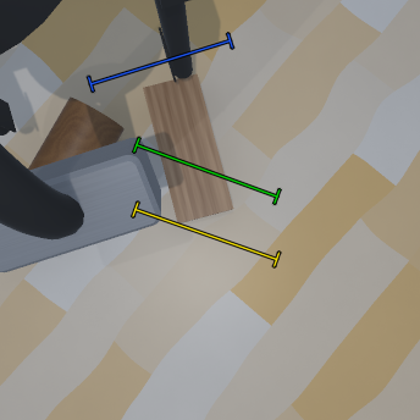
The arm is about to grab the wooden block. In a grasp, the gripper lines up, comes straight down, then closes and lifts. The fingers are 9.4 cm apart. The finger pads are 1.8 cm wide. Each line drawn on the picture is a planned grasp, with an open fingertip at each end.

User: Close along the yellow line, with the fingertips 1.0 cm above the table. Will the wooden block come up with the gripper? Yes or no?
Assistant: No
